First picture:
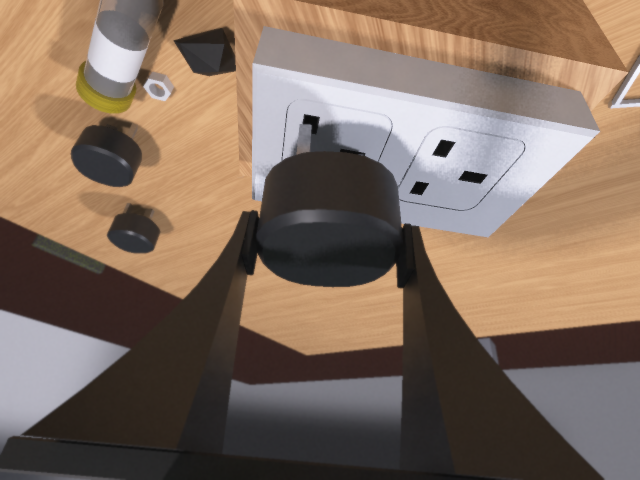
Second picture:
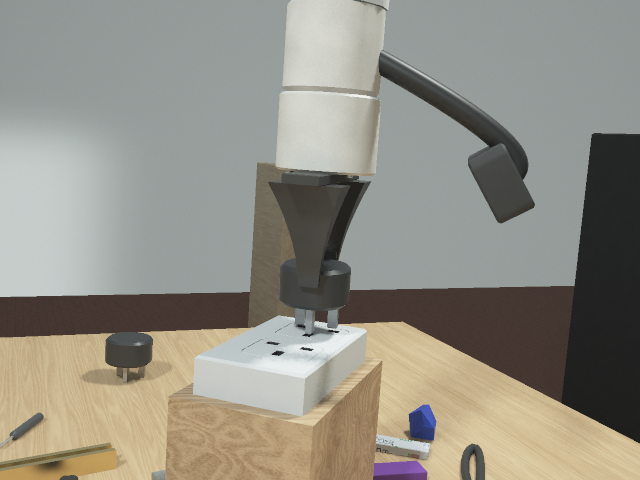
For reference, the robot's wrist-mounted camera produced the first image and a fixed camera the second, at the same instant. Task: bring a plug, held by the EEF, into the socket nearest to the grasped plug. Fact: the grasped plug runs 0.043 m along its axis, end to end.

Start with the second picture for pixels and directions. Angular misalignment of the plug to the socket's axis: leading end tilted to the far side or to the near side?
Far side
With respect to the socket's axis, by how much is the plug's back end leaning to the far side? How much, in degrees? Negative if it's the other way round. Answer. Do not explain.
-1.9
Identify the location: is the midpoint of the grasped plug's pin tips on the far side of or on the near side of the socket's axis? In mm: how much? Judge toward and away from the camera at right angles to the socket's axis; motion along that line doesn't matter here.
0.1 mm to the far side
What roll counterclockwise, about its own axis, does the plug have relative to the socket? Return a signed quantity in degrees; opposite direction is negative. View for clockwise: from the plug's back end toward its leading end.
6.9
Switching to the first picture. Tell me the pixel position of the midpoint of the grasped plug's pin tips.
(331, 155)
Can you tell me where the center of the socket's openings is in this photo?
(331, 152)
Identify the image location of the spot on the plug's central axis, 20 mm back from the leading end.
(329, 198)
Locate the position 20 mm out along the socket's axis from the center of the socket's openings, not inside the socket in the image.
(328, 194)
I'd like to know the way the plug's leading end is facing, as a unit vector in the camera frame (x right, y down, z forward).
[0.04, -0.85, 0.53]
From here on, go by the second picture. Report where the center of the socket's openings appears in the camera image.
(312, 332)
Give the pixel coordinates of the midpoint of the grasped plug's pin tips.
(312, 329)
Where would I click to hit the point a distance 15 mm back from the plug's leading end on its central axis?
(313, 307)
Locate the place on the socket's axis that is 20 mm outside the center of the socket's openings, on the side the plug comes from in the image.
(314, 301)
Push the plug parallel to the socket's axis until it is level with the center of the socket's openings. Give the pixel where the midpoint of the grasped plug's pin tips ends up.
(312, 332)
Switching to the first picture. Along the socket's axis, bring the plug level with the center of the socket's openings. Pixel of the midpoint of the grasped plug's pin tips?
(331, 152)
